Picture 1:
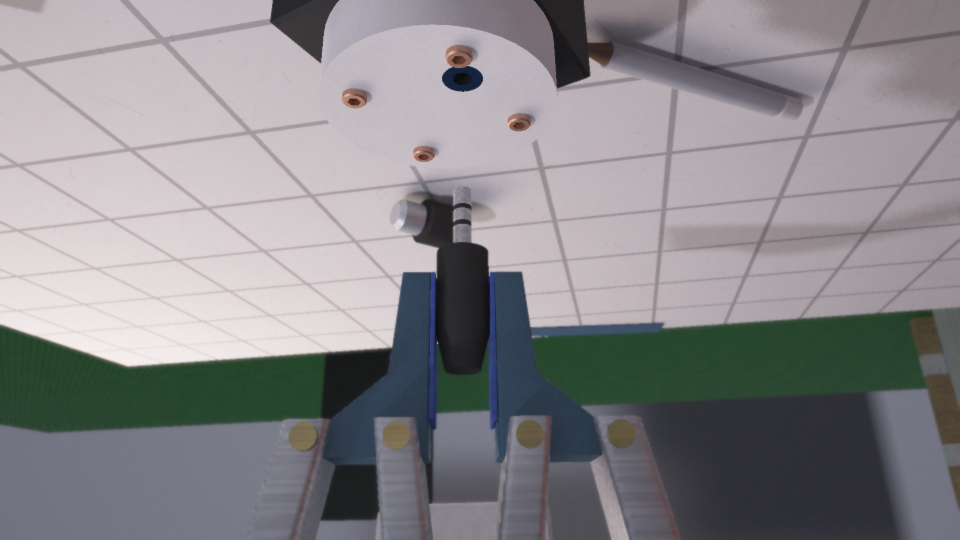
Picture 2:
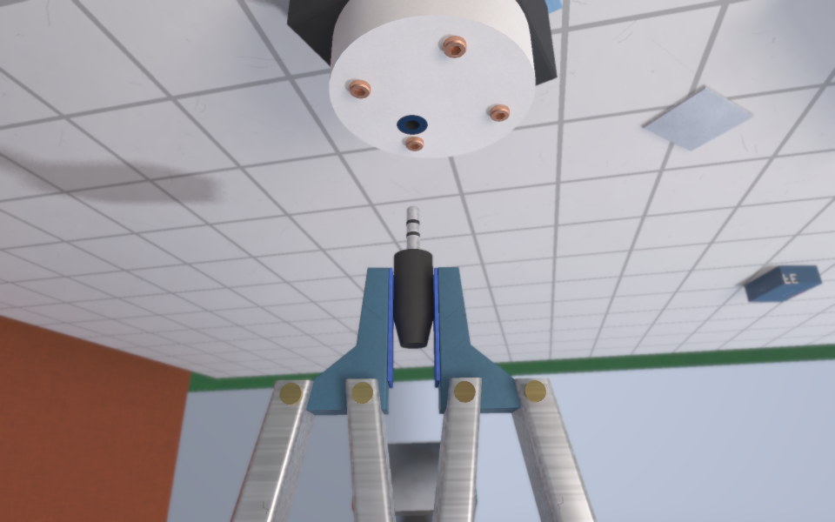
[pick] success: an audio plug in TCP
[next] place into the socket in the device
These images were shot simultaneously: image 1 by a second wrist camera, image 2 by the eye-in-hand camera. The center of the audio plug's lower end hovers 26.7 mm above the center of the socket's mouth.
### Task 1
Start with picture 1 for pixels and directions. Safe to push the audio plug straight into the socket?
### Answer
Yes. It's lined up and straight, so slide it straight in.
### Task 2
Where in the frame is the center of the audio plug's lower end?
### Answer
(462, 188)
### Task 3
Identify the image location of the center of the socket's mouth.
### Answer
(462, 78)
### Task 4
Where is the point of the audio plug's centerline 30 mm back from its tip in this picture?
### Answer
(462, 332)
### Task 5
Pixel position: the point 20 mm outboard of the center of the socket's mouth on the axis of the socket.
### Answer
(462, 159)
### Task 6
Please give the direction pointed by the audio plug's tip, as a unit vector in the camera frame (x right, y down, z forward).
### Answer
[-0.01, -0.93, 0.37]
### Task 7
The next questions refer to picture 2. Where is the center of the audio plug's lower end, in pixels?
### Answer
(413, 208)
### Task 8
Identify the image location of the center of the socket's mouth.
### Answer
(412, 125)
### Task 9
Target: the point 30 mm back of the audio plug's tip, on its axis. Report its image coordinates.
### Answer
(413, 317)
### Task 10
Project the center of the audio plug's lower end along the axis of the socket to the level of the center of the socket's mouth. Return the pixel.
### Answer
(412, 125)
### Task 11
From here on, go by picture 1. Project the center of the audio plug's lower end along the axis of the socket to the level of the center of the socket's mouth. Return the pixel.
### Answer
(461, 78)
